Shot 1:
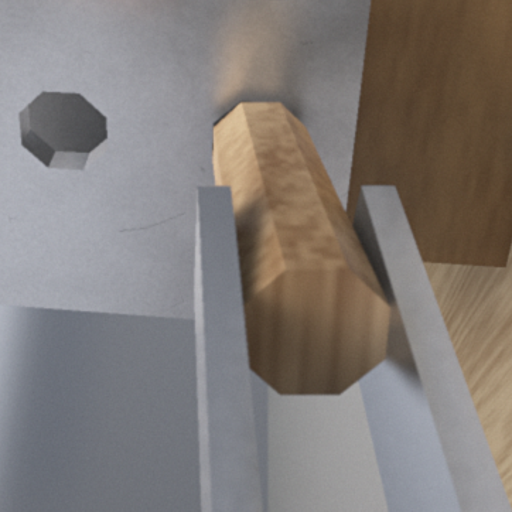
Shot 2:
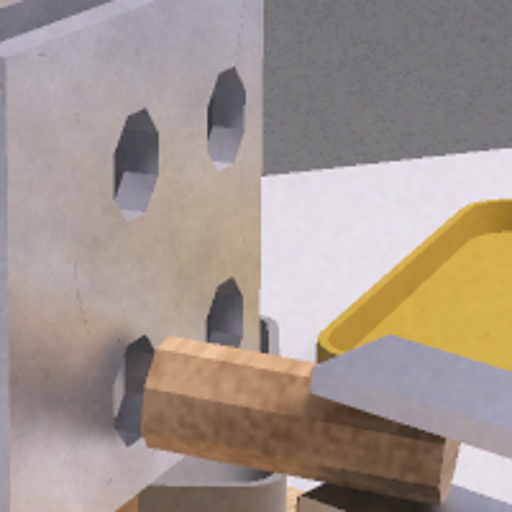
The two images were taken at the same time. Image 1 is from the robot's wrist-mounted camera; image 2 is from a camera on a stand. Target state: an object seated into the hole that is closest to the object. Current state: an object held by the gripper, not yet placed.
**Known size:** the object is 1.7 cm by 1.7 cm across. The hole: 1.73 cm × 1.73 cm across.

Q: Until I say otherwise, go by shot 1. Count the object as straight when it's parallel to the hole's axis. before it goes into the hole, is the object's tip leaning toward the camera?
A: no
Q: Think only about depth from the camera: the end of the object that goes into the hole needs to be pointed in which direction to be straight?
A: Toward the camera
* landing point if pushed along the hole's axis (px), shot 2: (139, 388)
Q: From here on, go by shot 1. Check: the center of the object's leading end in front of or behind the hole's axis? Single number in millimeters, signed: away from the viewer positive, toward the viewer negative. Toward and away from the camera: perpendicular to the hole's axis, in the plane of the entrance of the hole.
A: -1
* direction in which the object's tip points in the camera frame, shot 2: [-0.95, -0.15, 0.28]
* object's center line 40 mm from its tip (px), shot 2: (399, 437)
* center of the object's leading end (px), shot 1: (259, 145)
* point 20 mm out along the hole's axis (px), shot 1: (261, 209)
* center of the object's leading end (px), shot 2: (158, 391)
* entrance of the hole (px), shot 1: (258, 142)
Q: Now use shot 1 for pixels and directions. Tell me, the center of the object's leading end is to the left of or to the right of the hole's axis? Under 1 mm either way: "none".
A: none
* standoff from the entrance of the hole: 3 mm
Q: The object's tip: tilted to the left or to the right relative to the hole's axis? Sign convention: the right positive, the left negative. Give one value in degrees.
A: -5.9
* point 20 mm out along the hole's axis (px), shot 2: (251, 407)
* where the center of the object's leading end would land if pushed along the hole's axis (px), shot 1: (258, 136)
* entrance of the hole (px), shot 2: (136, 390)
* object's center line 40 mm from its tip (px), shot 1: (299, 285)
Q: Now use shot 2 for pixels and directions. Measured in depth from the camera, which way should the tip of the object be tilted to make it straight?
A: Away from the camera
